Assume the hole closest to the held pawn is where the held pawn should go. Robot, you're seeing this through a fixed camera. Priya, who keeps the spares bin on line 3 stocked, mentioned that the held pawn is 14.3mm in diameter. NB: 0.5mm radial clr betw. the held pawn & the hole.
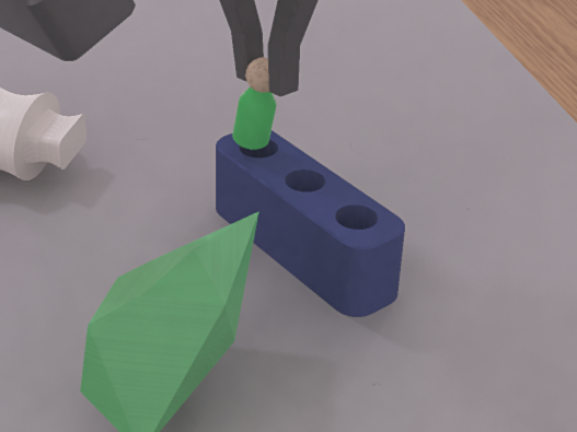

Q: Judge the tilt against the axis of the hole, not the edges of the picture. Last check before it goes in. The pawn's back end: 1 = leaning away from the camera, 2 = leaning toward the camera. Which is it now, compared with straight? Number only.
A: 2
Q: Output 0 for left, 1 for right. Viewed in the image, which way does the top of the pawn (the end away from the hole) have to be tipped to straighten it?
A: 0
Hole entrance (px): (258, 147)
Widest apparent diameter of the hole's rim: 39 px
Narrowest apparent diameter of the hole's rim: 20 px
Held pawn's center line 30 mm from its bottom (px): (263, 76)
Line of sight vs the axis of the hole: 59 degrees
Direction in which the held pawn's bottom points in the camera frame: [-0.19, 0.76, 0.62]
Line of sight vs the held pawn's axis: 50 degrees
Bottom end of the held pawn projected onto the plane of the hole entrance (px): (250, 149)
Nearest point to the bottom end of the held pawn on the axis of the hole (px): (258, 136)
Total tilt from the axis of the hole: 12 degrees
